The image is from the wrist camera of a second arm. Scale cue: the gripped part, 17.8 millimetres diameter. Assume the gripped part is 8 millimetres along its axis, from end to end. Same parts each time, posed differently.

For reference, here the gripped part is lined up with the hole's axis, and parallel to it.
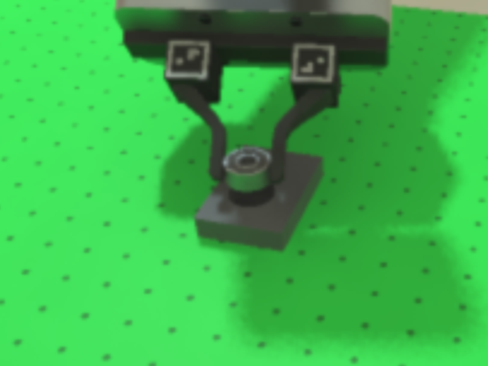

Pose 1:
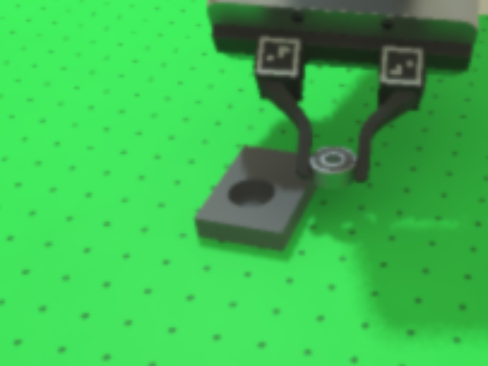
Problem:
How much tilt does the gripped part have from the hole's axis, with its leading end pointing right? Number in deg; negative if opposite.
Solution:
0

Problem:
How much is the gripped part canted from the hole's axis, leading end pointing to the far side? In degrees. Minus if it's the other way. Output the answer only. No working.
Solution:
0

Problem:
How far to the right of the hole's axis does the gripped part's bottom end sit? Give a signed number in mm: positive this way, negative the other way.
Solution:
32.2

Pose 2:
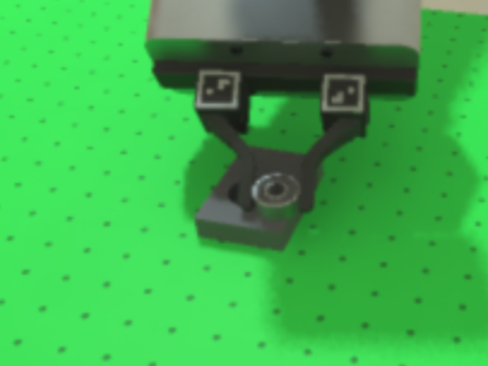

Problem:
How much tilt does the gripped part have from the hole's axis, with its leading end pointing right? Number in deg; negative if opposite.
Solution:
2

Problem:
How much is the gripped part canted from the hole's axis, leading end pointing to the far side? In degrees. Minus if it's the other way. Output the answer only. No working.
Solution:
7

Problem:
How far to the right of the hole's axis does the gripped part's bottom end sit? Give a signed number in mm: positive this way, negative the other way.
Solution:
9.6

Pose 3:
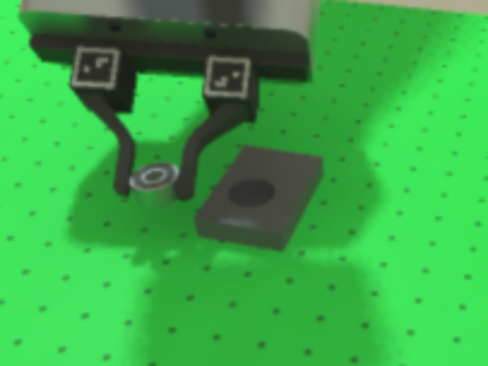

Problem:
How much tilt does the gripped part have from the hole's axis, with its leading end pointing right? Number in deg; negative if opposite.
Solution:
5

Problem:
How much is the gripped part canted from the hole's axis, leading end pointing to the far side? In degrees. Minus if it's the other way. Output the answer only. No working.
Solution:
-3

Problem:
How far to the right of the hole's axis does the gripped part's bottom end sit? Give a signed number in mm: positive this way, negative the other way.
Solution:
-33.4

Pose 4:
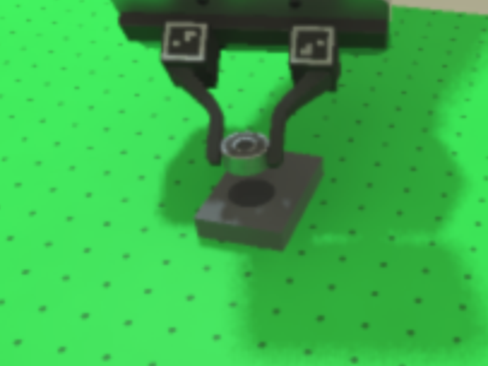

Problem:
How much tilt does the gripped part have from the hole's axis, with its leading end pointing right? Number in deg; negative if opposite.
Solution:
0

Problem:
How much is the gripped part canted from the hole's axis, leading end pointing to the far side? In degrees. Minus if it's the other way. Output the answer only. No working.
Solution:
0

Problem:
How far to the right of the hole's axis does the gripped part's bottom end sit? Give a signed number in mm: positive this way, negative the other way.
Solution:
0.0

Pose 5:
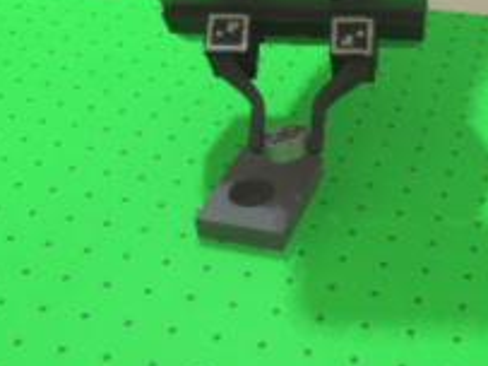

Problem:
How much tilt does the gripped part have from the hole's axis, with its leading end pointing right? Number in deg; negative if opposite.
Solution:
13

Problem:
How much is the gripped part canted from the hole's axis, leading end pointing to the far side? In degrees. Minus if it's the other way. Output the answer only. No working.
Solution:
-12

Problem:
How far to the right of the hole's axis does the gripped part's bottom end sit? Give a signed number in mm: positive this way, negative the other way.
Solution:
16.6
